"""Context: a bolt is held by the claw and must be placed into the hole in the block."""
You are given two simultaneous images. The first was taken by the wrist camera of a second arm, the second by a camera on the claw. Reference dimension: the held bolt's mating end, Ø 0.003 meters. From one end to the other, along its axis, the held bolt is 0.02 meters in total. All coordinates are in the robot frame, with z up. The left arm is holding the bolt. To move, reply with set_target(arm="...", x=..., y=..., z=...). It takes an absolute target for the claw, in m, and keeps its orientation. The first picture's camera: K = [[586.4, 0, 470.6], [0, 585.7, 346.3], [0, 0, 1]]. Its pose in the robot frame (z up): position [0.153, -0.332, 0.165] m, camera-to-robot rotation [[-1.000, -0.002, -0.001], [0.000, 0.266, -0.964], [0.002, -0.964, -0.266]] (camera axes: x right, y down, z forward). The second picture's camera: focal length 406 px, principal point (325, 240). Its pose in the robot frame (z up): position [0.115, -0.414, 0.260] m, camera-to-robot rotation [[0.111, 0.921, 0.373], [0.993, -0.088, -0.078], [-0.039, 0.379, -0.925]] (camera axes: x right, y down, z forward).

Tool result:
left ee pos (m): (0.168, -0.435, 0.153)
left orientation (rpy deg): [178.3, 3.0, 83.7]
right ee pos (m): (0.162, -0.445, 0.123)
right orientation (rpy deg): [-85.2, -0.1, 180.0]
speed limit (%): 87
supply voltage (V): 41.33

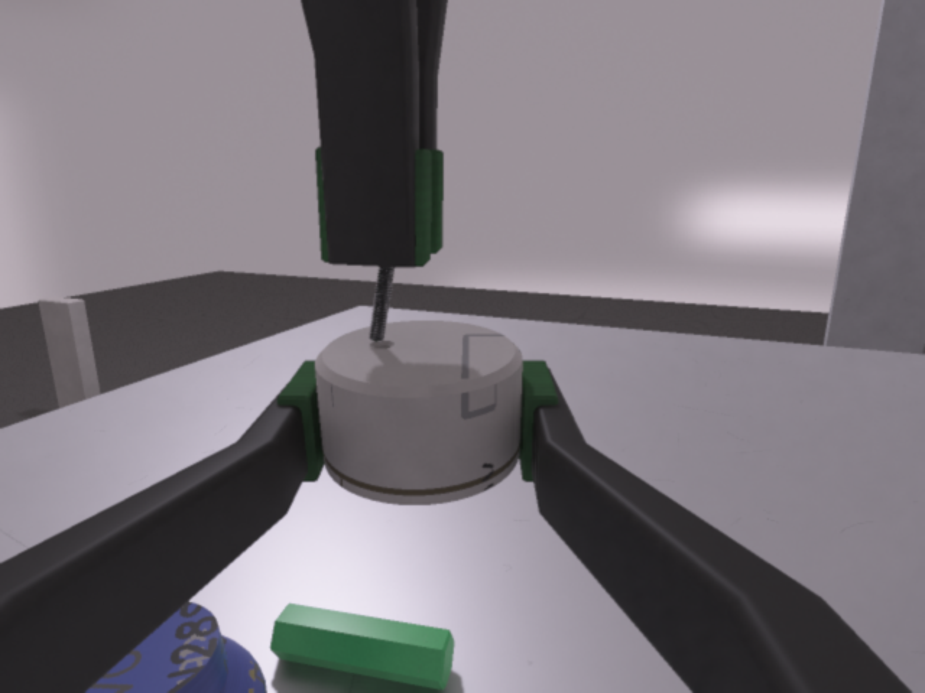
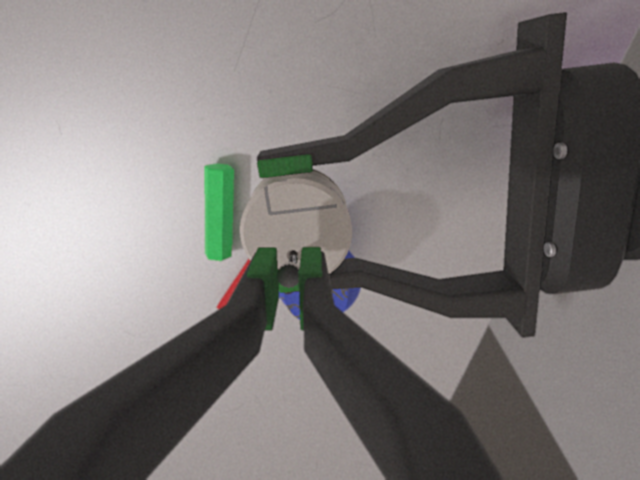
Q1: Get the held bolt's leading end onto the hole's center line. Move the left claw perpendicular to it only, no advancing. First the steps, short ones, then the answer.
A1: Now at (0.168, -0.435, 0.153)
Move by (-0.001, 0.000, 0.000)
x: 0.168 - 0.001 = 0.167
y: -0.435 + 0.000 = -0.435
z: 0.153 + 0.000 = 0.153
Answer: set_target(arm="left", x=0.167, y=-0.435, z=0.153)
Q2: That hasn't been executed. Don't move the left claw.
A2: set_target(arm="left", x=0.168, y=-0.435, z=0.153)
